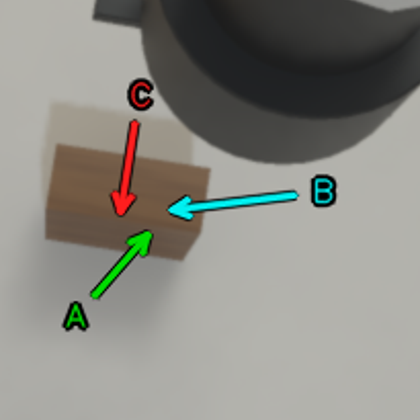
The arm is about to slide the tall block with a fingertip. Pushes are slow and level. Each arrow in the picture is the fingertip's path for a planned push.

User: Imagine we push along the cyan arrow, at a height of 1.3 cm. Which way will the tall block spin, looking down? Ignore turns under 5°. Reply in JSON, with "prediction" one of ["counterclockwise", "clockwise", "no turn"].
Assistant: {"prediction": "no turn"}
